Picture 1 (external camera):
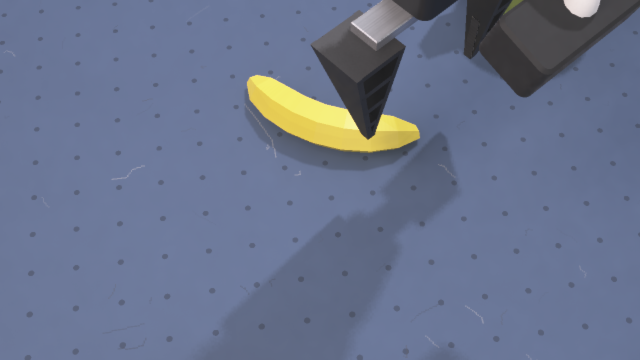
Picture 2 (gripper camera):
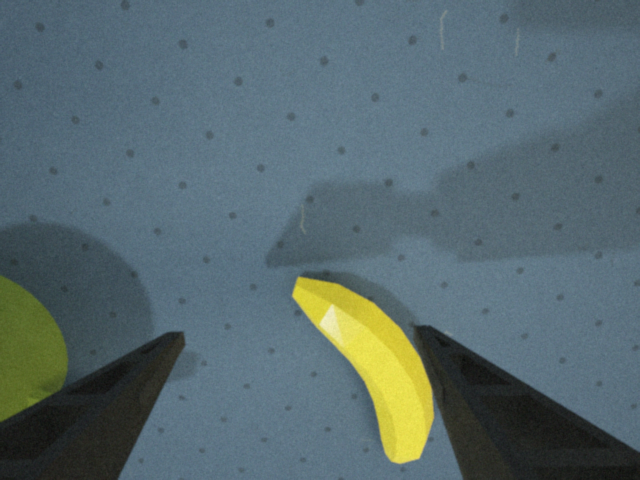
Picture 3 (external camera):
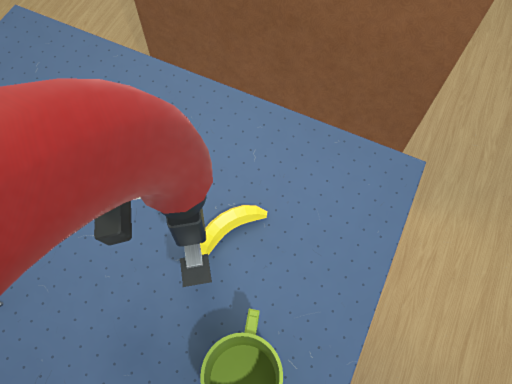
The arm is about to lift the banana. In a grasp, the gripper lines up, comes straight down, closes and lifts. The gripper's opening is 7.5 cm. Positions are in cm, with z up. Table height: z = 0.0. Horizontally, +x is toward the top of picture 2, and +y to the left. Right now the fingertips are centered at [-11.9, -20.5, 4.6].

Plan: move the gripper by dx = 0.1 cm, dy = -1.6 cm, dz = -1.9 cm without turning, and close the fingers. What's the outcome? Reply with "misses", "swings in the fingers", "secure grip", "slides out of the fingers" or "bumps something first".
misses

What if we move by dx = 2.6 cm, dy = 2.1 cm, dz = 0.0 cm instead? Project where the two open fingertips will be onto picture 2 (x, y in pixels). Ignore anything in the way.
[109, 263] and [351, 256]

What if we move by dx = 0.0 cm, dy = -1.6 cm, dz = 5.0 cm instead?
[174, 471] and [552, 464]
